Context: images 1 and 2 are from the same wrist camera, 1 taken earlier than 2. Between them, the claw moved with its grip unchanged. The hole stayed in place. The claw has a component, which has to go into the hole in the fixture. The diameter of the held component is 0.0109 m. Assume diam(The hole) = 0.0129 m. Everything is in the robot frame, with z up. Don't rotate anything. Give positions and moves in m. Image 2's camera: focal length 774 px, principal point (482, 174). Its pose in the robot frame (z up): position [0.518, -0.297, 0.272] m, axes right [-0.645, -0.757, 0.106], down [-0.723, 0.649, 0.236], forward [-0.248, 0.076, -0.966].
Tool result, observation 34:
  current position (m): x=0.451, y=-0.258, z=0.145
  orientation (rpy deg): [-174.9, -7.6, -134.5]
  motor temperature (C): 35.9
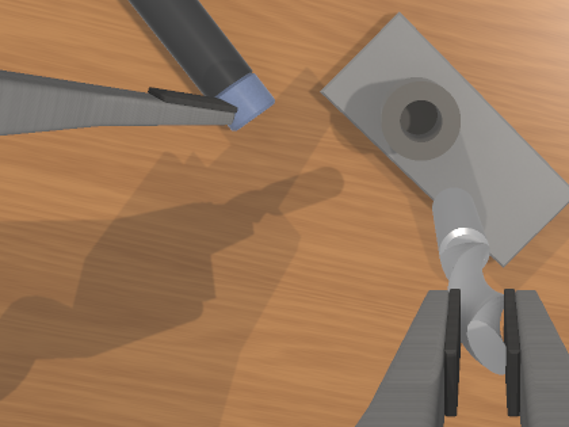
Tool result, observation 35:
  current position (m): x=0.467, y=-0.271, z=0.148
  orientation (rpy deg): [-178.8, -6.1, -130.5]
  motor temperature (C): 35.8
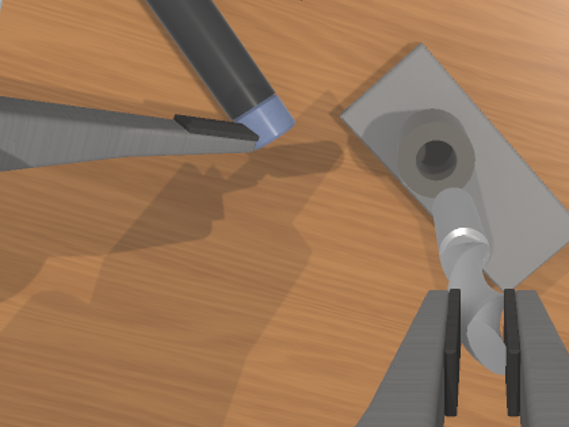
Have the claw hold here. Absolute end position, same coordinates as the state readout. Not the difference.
x=0.467, y=-0.271, z=0.148
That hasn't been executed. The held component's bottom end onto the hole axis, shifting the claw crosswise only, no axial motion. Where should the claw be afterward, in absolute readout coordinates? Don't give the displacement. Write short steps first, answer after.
Now at x=0.467, y=-0.271, z=0.148
Move by x=0.003, y=0.000, z=0.000
x: 0.467 + 0.003 = 0.470
y: -0.271 + 0.000 = -0.271
z: 0.148 + 0.000 = 0.148
Final answer: x=0.470, y=-0.271, z=0.148
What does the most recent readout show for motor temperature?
35.8 C
